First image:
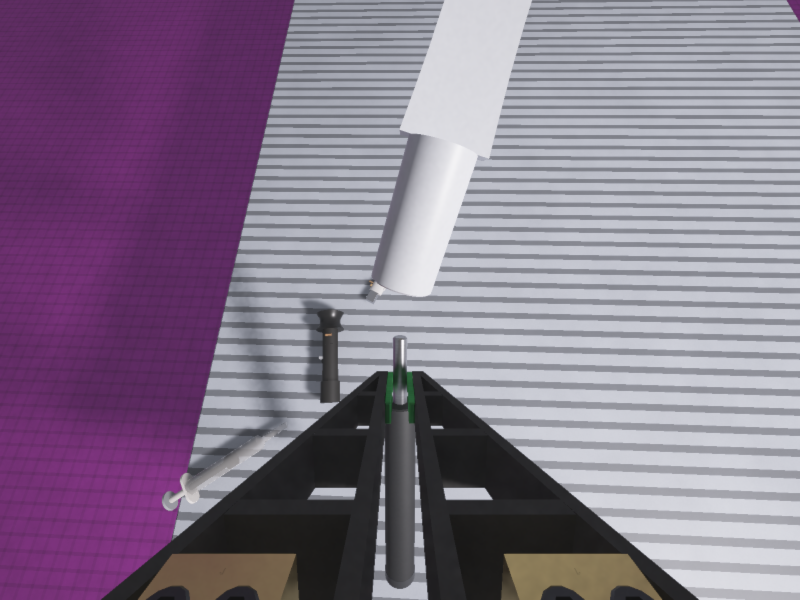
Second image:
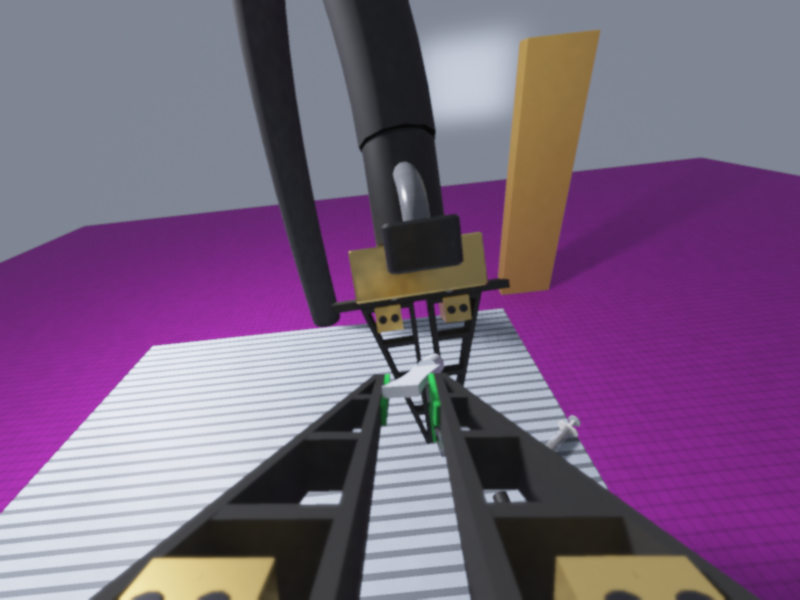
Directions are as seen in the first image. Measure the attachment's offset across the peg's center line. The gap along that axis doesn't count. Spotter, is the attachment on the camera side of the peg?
Yes

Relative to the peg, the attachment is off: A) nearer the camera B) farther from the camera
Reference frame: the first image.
A

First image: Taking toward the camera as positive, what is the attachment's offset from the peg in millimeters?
71.0 mm

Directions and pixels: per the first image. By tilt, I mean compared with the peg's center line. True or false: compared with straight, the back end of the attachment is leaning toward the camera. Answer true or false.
true

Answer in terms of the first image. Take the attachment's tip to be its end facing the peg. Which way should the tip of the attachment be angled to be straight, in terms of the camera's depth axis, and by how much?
Toward the camera, 10.8°

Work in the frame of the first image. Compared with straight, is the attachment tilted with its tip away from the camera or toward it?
It's tilted with its tip away from the camera.

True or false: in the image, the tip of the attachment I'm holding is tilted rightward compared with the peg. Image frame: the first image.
False

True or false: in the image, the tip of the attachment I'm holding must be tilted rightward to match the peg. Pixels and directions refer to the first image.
True

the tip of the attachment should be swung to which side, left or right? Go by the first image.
right
